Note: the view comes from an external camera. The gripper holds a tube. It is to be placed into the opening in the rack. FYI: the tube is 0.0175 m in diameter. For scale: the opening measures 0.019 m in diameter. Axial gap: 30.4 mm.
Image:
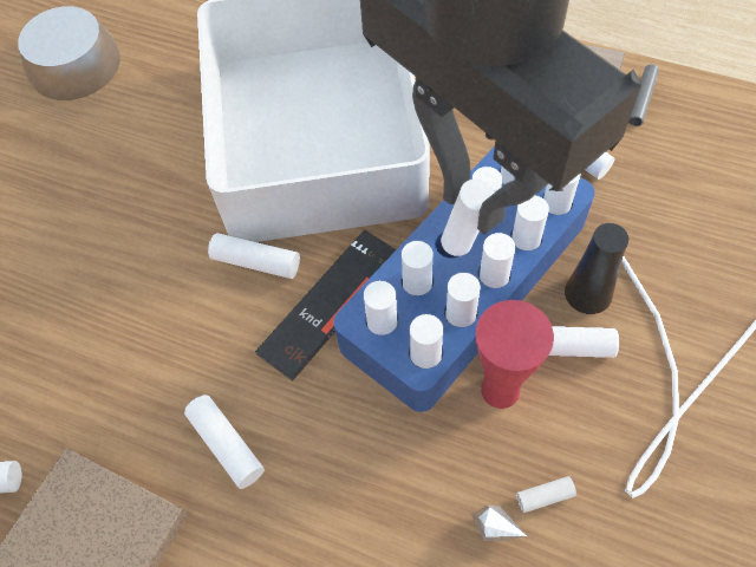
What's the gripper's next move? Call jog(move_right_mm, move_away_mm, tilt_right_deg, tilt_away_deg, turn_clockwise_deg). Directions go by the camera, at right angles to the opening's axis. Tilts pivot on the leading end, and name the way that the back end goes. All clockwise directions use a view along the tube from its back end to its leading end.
jog(-3.0, 16.9, -9, 5, 0)

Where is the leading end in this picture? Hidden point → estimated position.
[456, 242]

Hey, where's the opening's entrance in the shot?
[451, 243]

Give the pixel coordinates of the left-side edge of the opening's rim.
[435, 242]

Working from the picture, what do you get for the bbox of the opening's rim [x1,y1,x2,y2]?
[435, 230, 466, 257]

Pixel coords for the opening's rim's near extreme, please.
[450, 257]

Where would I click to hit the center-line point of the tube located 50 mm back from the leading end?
[474, 201]

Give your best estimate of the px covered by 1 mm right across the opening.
1.7

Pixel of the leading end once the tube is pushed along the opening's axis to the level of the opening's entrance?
[454, 268]

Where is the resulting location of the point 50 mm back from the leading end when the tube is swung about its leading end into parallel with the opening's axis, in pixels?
[460, 191]
